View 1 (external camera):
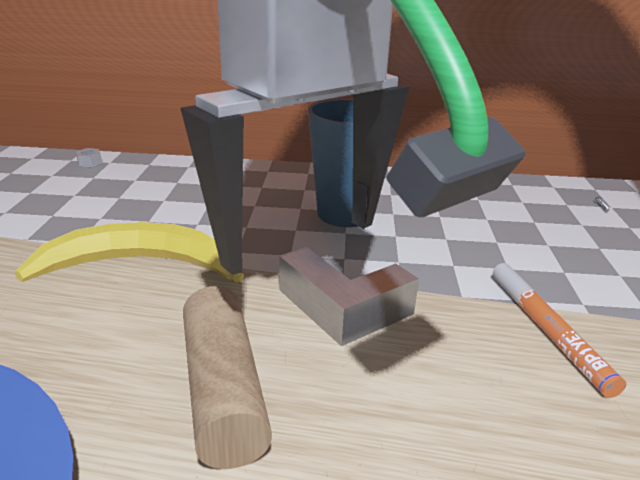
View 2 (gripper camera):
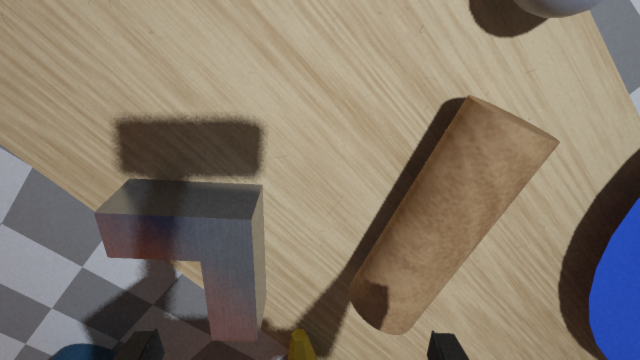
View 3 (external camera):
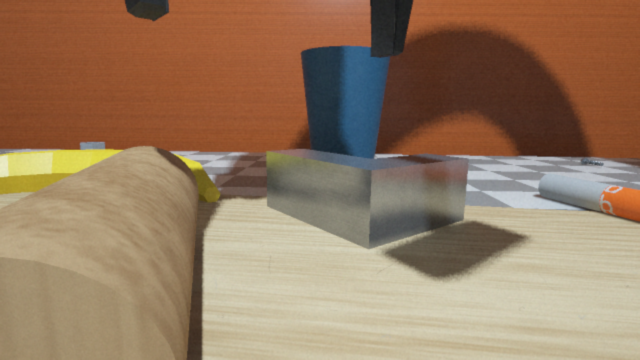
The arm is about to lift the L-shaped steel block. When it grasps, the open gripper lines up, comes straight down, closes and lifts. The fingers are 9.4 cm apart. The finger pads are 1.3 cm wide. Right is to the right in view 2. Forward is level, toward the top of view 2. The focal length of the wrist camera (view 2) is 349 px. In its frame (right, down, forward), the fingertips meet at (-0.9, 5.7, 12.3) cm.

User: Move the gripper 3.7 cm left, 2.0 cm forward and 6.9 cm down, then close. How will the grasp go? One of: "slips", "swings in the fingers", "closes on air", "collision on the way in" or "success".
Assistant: collision on the way in

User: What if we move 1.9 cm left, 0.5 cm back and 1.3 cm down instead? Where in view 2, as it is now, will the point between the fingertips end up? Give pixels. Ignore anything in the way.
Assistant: (249, 321)

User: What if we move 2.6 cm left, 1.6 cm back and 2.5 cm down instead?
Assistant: (240, 315)

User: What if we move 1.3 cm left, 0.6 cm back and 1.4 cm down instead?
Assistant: (265, 319)
